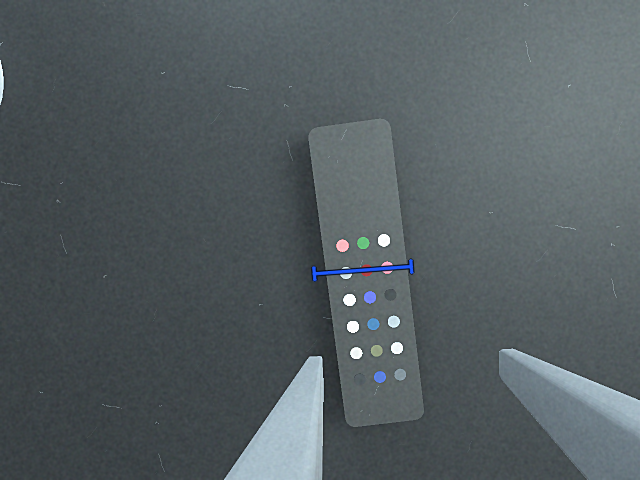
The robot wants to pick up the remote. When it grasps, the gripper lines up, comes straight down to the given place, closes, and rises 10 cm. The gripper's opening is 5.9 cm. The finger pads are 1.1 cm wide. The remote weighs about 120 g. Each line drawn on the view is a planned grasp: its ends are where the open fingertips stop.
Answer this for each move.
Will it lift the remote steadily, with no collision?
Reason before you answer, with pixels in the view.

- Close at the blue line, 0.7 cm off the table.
Open fingertips: [314, 273] and [411, 266]
Way in: clear.
The fingers overlap it by 1.2 cm from their tips.
Width at the pads: 4.7 cm
Once gripped, the pads press on it head-on.
Weight: about 120 g
Center of mass: [365, 274], 0.3 cm horizontally from the middle of where it's gripped
The pads can hold that.
Answer: Yes
